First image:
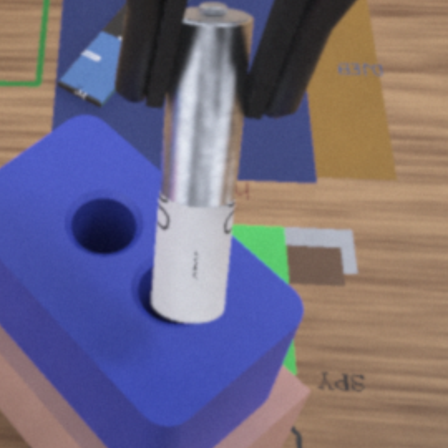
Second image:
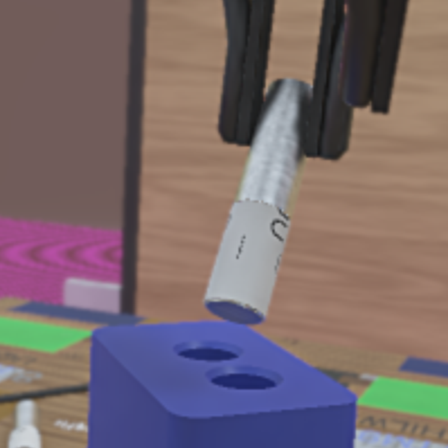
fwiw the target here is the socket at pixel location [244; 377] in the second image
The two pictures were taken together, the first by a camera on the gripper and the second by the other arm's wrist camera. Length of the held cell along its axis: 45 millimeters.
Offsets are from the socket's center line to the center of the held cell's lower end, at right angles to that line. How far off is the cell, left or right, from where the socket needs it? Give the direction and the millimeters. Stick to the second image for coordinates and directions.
2 mm left
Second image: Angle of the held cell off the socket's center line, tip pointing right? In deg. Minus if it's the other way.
-12.2
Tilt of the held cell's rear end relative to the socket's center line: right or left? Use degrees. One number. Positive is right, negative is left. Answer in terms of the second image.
12.2
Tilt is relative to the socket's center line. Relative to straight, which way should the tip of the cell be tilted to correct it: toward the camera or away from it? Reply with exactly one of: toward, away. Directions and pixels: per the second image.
away
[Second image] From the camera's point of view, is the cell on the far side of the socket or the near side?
The near side
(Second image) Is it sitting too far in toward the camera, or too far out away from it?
Too far in toward the camera
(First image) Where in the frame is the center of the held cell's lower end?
(187, 306)
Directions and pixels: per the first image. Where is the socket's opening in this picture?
(173, 289)
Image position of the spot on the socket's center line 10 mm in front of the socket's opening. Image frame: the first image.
(177, 260)
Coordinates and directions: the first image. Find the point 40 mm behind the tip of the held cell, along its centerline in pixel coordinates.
(210, 43)
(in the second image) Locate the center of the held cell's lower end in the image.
(233, 313)
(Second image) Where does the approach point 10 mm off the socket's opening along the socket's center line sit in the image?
(246, 321)
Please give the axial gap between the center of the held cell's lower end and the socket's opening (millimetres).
14 mm
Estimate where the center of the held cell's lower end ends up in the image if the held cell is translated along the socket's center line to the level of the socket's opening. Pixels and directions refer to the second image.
(229, 393)
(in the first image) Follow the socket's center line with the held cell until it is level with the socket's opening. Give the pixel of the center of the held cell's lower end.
(180, 343)
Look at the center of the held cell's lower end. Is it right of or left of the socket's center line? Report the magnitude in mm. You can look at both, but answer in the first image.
Right, 3 mm
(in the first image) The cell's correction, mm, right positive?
-3 mm
